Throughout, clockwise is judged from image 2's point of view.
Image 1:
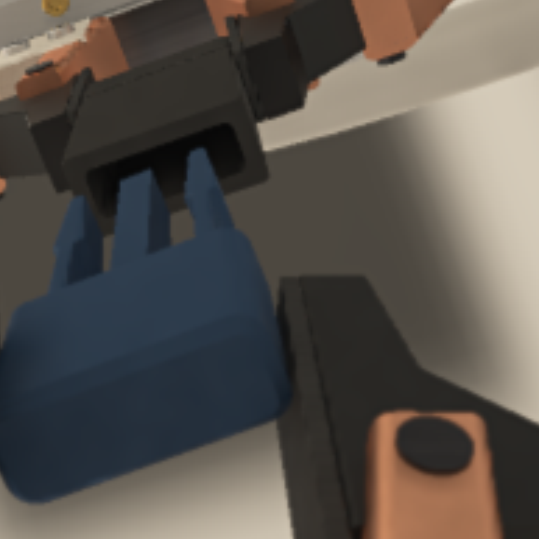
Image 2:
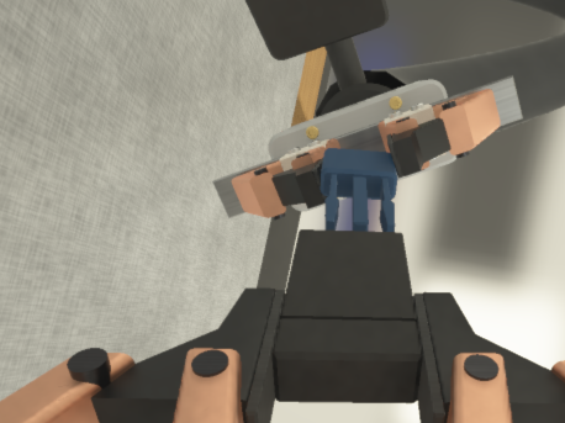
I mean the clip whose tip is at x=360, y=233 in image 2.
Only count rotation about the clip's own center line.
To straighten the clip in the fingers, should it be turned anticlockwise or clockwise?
anticlockwise
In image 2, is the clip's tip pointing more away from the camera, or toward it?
toward
